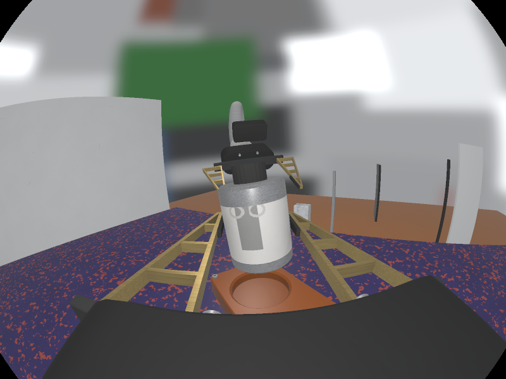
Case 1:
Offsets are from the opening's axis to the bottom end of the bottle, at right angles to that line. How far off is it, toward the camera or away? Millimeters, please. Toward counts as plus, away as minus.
+11.8 mm
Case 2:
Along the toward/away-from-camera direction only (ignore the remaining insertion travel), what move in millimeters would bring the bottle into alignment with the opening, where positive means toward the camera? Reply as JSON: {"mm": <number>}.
{"mm": -11.8}
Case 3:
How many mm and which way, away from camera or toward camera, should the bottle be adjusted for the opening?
11.8 mm away from the camera.
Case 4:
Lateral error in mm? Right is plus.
3.0 mm
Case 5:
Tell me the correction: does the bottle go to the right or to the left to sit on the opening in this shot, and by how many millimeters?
To the left, 3.0 millimeters
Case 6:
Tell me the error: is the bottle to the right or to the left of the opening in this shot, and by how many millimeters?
To the right, 3.0 millimeters
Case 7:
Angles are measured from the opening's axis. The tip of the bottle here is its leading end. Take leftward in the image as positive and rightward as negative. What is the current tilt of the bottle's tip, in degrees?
-5°
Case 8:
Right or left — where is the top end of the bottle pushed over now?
It is pushed over to the left.
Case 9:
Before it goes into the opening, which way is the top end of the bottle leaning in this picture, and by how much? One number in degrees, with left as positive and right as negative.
5°
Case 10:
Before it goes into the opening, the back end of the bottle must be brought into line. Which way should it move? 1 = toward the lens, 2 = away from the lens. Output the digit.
1
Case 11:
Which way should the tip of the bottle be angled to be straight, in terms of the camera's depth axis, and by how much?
Away from the camera, 2°
